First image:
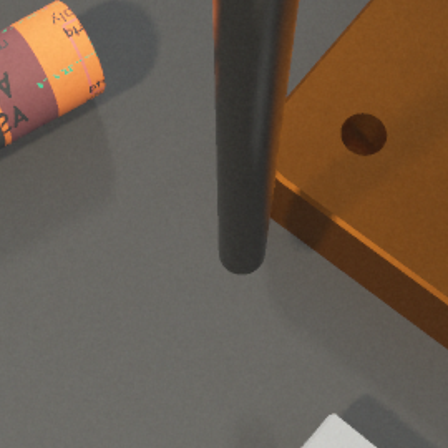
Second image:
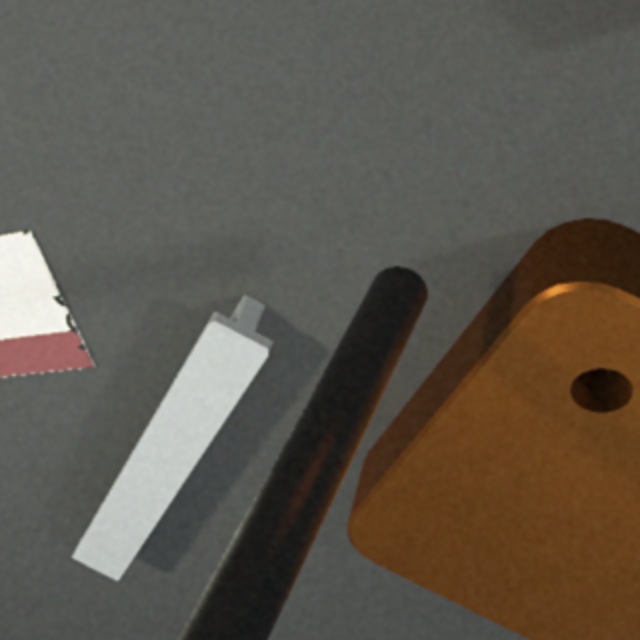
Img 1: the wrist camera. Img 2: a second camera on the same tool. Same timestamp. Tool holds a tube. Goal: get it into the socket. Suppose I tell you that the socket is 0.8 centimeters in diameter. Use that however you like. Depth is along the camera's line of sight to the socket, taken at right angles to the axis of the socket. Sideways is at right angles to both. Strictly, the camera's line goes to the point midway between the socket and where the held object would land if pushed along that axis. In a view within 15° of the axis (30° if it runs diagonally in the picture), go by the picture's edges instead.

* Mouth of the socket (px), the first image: (363, 134)
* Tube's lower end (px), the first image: (241, 252)
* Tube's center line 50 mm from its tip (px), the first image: (248, 136)
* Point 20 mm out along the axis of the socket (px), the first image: (392, 75)
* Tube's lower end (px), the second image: (399, 291)
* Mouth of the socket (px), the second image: (601, 390)
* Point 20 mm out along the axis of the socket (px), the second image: (595, 491)
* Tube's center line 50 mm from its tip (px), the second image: (278, 531)
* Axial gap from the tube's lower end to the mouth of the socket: 3.7 mm
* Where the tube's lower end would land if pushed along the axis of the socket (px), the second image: (403, 275)
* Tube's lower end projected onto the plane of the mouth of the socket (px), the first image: (239, 260)
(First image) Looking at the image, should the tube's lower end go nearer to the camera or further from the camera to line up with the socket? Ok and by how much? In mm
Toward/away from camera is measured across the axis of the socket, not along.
Further, 30.0 mm
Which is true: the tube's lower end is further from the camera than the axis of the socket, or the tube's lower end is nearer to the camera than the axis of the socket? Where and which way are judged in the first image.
Nearer
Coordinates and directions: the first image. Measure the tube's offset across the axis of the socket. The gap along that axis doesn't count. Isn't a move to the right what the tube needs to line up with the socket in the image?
Yes
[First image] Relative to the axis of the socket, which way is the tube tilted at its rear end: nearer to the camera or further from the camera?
Nearer
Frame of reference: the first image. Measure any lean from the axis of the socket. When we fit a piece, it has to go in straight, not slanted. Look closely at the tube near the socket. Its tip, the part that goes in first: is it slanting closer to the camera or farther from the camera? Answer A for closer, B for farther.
B
